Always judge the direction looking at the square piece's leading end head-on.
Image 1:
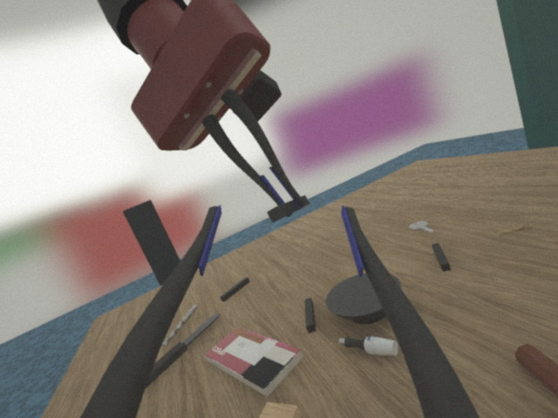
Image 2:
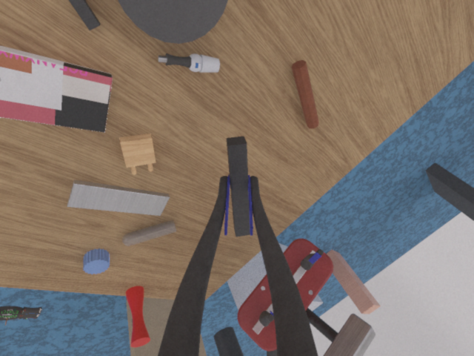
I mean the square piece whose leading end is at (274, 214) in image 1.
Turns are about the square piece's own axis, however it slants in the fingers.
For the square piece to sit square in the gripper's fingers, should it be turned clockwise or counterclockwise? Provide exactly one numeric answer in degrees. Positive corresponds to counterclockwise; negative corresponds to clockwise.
9
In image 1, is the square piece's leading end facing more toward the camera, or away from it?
toward
